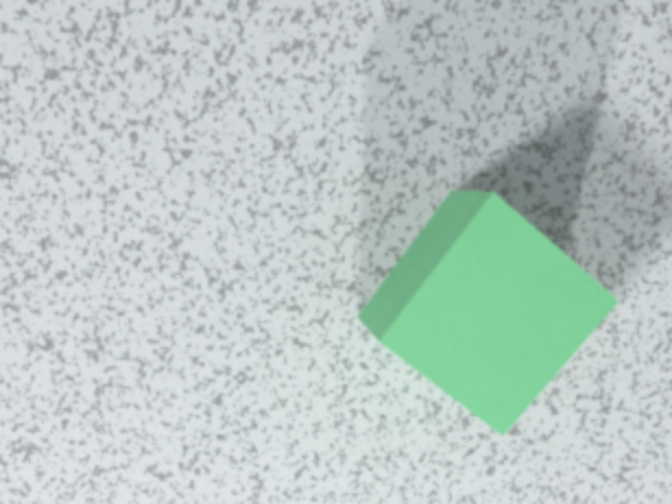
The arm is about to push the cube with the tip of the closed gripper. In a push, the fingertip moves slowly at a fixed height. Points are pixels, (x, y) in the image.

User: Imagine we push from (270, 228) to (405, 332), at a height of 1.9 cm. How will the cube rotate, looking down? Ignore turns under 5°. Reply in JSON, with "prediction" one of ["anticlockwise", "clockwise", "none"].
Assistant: {"prediction": "anticlockwise"}

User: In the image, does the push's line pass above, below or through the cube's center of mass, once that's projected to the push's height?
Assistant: Below it
